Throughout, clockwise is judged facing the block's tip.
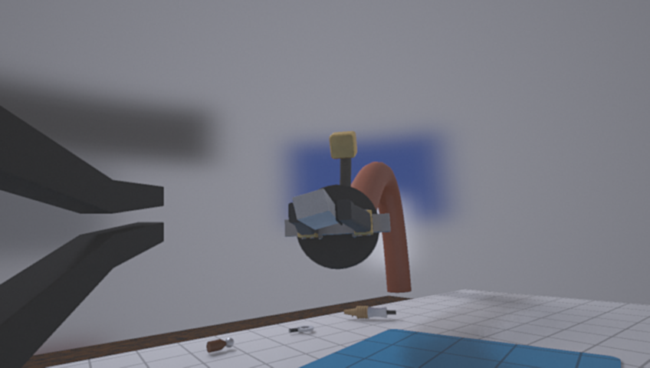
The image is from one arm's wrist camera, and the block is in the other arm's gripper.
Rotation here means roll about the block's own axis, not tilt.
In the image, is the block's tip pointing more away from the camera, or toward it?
toward
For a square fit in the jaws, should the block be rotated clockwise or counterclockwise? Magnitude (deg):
clockwise, 13 degrees
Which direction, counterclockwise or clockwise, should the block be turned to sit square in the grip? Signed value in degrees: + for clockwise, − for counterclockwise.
13
